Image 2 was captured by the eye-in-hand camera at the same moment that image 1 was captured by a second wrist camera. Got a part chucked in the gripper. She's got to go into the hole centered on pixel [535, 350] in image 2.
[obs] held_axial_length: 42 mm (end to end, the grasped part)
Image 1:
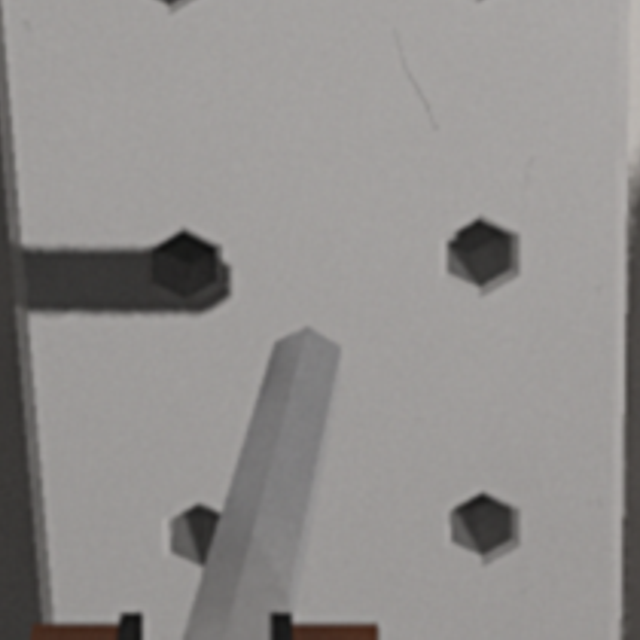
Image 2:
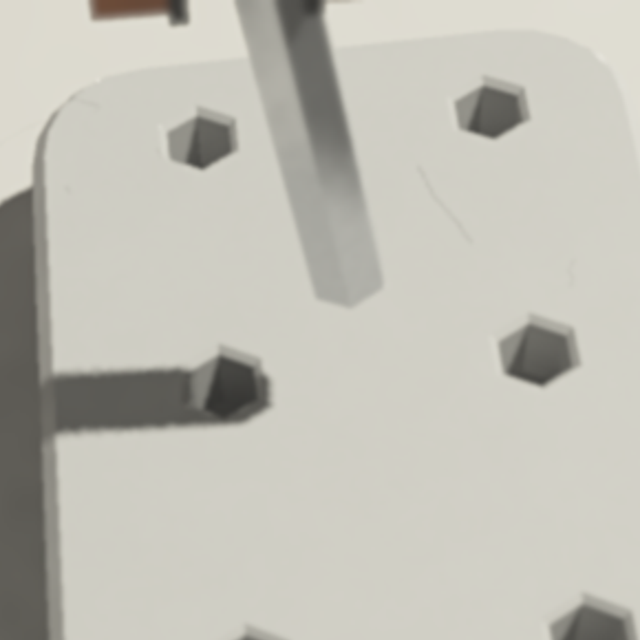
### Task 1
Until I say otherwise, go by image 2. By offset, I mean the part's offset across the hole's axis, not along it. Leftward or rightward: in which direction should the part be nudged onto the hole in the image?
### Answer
Rightward
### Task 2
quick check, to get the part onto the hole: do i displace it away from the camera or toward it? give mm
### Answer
away from the camera, 3.9 mm
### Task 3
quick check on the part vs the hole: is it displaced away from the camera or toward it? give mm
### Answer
toward the camera, 3.9 mm
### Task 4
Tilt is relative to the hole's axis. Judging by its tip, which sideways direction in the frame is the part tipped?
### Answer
Right
